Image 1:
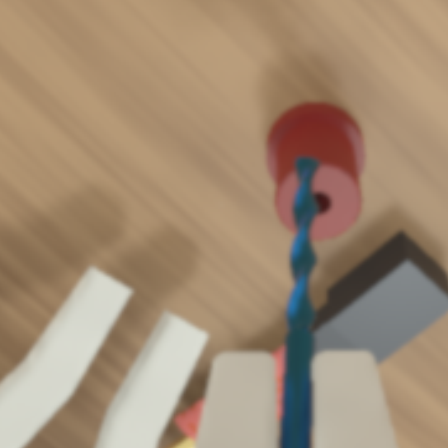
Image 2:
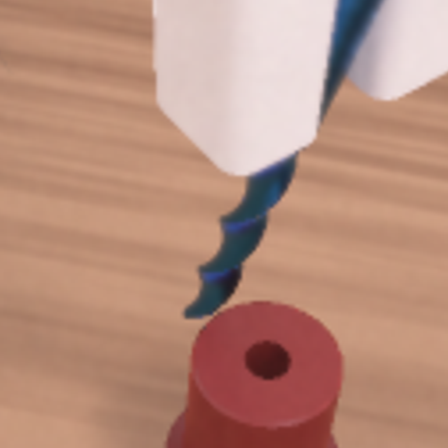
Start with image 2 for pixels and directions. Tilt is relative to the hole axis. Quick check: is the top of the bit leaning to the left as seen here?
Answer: No.
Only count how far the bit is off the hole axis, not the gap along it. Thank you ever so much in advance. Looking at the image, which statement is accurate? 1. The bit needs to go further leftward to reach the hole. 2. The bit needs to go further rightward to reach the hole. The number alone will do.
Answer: 2
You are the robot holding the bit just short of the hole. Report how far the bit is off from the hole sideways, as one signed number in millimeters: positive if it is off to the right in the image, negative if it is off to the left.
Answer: -7.5 mm
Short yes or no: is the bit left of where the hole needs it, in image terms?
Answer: Yes
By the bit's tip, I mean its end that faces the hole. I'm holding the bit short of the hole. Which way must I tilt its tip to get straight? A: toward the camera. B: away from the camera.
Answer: A
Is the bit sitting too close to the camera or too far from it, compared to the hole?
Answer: Too far
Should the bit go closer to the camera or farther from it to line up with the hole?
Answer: Closer
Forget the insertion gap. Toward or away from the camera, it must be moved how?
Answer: Toward the camera
